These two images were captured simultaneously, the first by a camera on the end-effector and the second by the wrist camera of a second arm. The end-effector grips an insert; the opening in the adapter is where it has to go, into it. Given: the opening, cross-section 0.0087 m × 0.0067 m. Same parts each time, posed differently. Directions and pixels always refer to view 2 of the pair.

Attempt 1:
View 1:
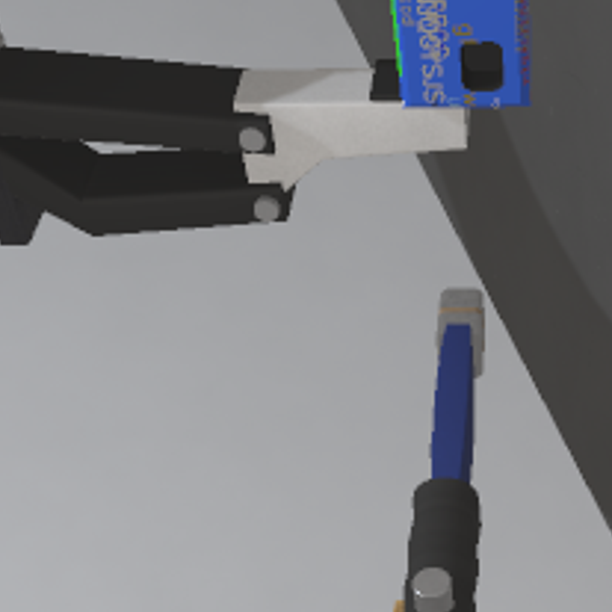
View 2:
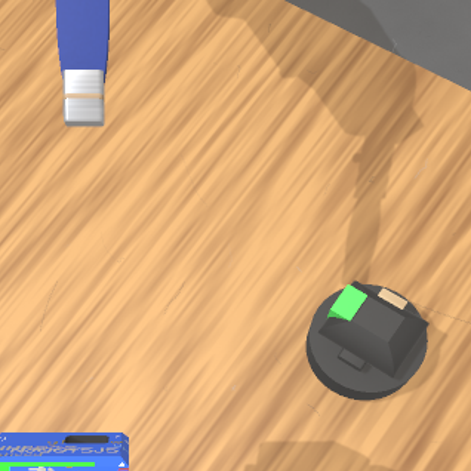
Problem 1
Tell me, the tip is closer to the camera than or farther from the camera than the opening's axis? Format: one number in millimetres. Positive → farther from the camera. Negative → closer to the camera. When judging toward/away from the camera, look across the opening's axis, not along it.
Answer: 0.0

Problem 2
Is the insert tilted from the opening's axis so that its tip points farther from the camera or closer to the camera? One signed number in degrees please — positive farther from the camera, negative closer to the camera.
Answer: 0

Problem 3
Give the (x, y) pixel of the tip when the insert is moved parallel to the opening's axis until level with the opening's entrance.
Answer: (86, 439)

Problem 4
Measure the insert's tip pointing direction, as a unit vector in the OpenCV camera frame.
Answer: [0.00, 0.99, 0.14]

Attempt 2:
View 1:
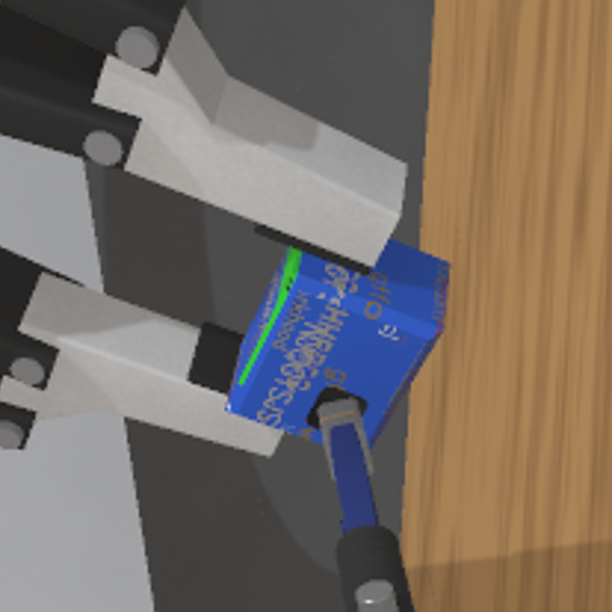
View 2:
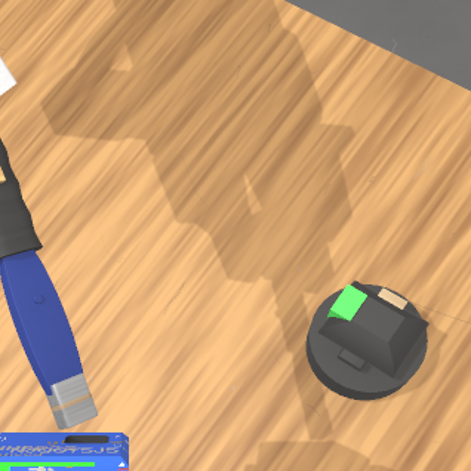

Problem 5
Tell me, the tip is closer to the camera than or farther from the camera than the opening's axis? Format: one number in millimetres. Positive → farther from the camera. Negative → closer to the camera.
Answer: 0.7

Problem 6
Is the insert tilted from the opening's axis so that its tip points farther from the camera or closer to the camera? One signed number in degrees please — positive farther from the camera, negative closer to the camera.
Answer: -6

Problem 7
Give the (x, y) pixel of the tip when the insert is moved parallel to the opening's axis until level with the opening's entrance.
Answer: (79, 438)

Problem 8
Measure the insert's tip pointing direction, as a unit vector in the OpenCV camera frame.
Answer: [0.35, 0.94, 0.05]

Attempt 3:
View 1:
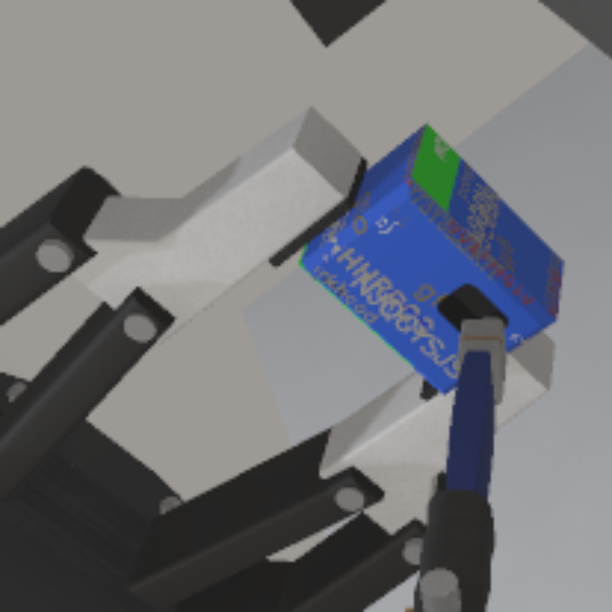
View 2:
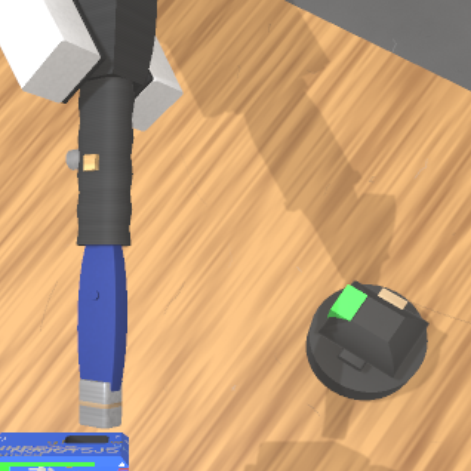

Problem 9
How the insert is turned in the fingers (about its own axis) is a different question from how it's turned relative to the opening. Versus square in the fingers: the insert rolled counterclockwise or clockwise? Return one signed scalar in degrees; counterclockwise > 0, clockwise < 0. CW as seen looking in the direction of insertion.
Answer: 2

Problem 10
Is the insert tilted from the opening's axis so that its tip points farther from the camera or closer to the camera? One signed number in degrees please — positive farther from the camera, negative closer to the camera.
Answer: -2

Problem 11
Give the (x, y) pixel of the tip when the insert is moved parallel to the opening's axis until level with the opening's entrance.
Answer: (100, 439)

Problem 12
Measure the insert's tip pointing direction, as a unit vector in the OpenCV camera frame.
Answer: [-0.02, 0.99, 0.11]

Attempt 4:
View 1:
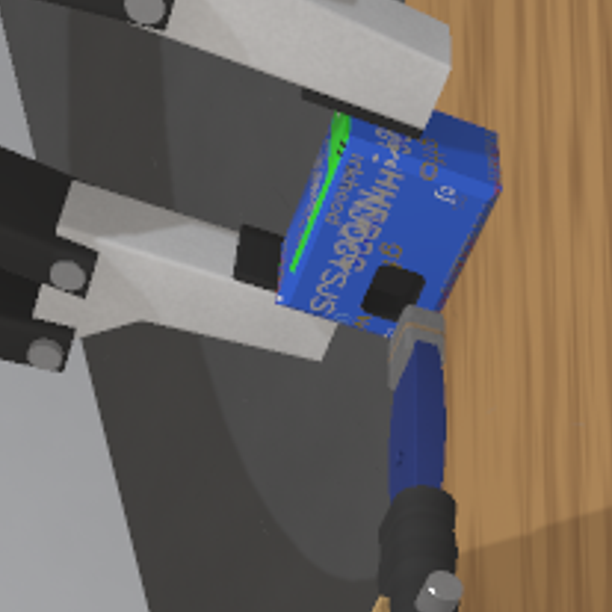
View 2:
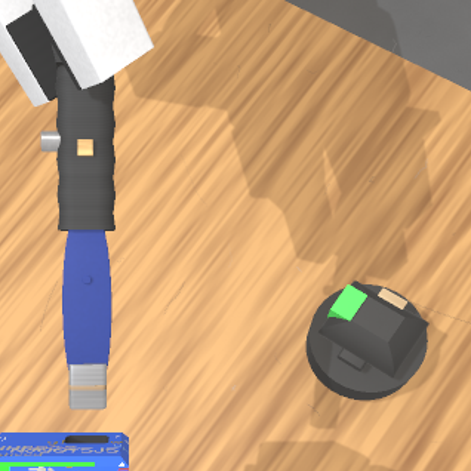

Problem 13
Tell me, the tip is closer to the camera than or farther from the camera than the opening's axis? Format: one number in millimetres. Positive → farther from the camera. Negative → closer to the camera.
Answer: 3.4

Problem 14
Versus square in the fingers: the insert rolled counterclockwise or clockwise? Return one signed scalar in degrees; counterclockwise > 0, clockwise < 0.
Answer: -24

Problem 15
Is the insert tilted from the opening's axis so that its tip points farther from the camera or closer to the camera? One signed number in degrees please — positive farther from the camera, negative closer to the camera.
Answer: 0

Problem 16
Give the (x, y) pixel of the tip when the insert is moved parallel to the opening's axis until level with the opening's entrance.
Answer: (88, 435)

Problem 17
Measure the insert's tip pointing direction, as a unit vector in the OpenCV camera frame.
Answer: [0.00, 0.99, 0.14]

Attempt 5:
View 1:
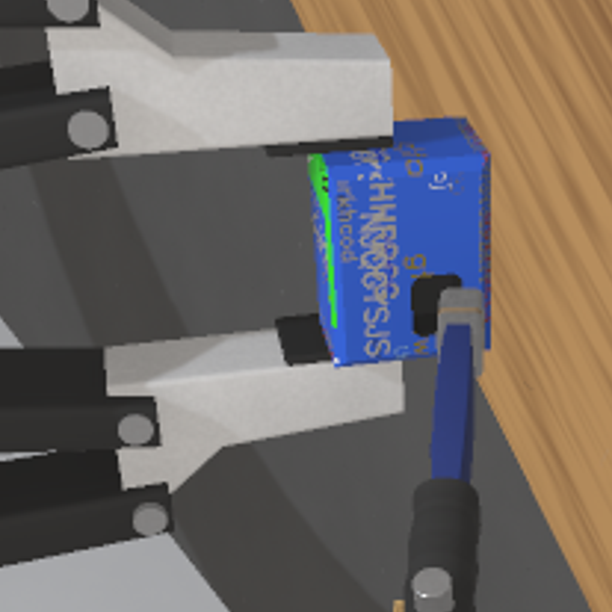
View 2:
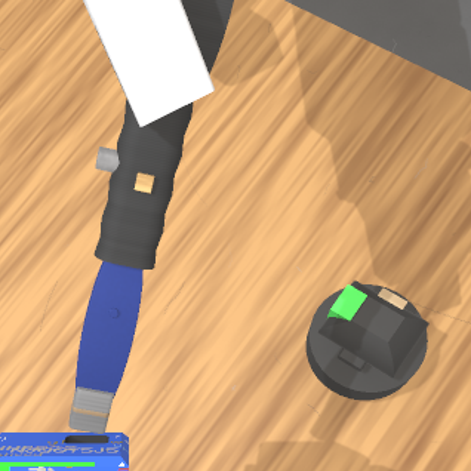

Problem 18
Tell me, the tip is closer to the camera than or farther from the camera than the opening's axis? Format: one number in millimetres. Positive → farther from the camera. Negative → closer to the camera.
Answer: 3.0

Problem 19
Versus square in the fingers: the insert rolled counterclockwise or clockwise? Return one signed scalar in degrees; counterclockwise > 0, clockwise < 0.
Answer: 0

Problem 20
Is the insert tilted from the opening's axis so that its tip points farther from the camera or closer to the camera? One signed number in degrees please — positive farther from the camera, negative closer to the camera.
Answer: 17

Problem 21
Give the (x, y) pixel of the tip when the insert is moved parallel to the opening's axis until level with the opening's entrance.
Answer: (87, 435)

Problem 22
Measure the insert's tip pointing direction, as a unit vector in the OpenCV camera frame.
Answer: [-0.22, 0.89, 0.39]
